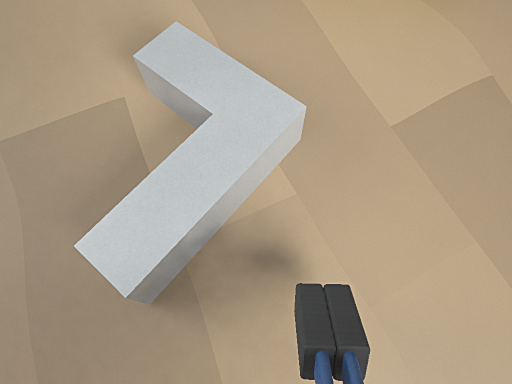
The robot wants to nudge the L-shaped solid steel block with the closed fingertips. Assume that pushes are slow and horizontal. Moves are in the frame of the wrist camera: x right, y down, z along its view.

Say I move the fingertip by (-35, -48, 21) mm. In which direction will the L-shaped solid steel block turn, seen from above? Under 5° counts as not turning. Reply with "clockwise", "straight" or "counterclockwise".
straight
